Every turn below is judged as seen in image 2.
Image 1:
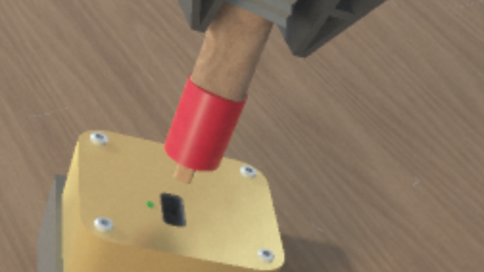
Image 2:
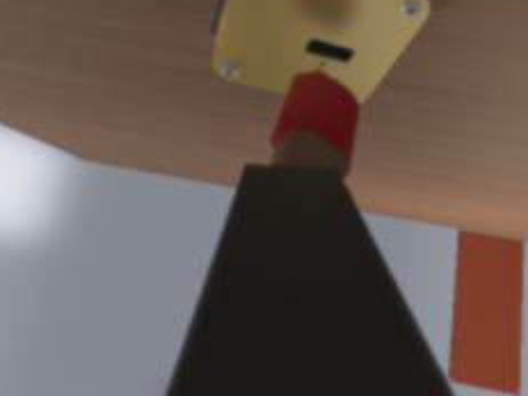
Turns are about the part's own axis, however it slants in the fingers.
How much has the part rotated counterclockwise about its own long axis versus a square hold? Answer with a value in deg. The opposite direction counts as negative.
-30
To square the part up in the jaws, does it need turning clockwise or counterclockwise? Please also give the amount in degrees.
Counterclockwise, 30 degrees
